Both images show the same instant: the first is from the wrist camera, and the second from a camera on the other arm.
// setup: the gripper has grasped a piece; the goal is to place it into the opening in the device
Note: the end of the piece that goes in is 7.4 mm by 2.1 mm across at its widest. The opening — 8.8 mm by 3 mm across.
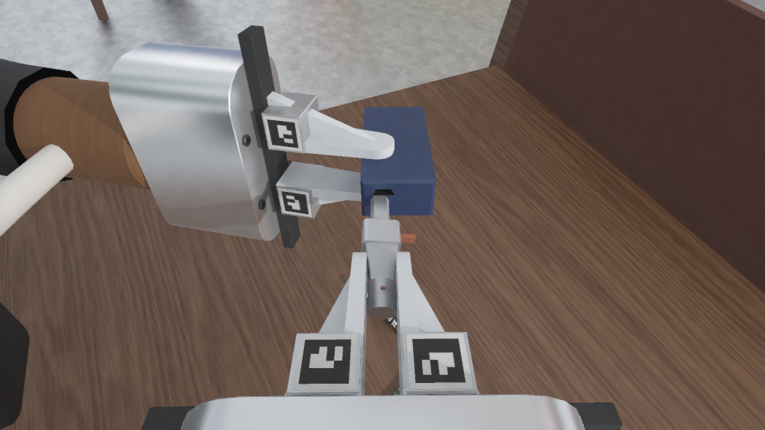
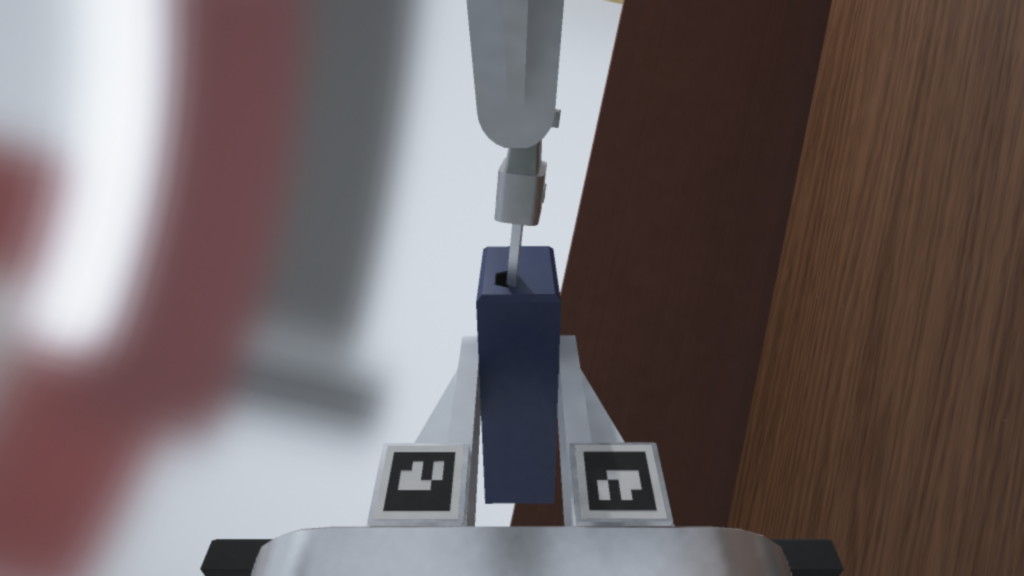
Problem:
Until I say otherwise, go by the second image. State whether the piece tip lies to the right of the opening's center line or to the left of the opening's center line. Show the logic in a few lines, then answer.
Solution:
Tip at (512,280), opening at (502,278)
Gap along the axis ≈ 0.3 mm
Pushed straight in, it lands at (512,281)
Its miss has a component of 9.6 px to the right
Scale that way ≈ 4.29 px/mm
Offset = 9.6 / 4.29 = 2.2 mm
=> right

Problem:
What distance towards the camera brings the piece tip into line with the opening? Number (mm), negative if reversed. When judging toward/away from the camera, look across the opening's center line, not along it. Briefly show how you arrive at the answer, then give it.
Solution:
The second image: tip at (512,280), opening at (502,278)
The first image: tip at (379,197), opening at (383,192)
Let g be the gap along the axis, d the offset away from the second image's camera, and s the offset to the right in the second image
s ≈ 2.2 mm
In the second image it looks -0.4 mm out along the axis: 0.9 g + 0.44 d = -0.4
In the first image it looks -1.4 mm across the axis (right is positive): 1.0 d + 0.01 s = -1.4
Solving: g = 0.3 mm, d = -1.4 mm
=> -1.4

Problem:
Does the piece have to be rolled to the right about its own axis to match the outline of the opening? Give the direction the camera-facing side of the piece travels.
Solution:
yes

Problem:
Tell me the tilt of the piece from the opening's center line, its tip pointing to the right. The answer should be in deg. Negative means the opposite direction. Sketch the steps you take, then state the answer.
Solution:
Tip at (512,280)
20 mm back along its center line: (520,197)
If it were straight, that would be at (511,197)
The difference has a component of 9.2 px to the right
At about 4.63 px/mm, that's 9.2 / 4.63 = 2.0 mm
Its rear end leans asin(2.0 / 20) = 6° that way, so its tip points to the left
=> -6

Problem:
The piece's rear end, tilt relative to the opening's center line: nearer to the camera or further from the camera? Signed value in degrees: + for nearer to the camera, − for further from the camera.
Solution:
0

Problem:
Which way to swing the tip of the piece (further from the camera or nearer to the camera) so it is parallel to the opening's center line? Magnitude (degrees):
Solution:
0°

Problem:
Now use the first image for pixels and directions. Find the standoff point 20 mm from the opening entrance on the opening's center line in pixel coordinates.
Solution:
(383,226)

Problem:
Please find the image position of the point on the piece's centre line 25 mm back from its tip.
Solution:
(380,245)

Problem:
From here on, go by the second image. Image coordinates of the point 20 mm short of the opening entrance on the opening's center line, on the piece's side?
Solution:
(500,196)

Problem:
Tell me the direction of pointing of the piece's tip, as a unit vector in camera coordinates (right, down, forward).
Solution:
[-0.09, 0.89, 0.45]

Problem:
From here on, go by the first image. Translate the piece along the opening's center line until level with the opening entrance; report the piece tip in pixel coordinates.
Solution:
(379,197)
